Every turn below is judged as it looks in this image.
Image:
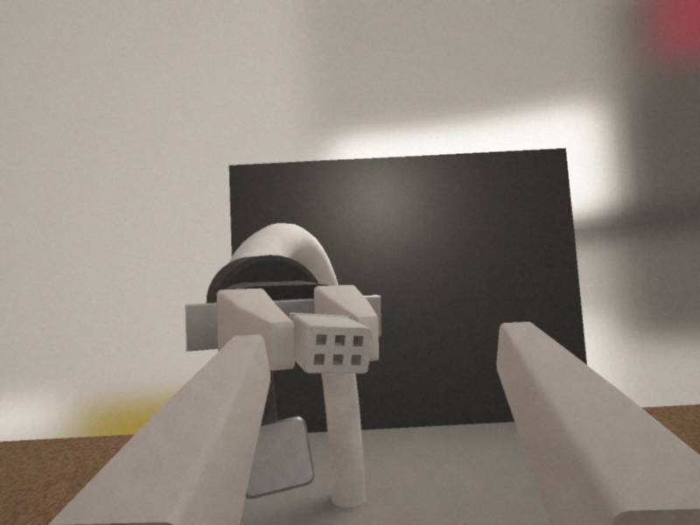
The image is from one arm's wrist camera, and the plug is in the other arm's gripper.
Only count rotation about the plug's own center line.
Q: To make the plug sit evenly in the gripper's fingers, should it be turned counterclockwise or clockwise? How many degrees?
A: Counterclockwise, 6°
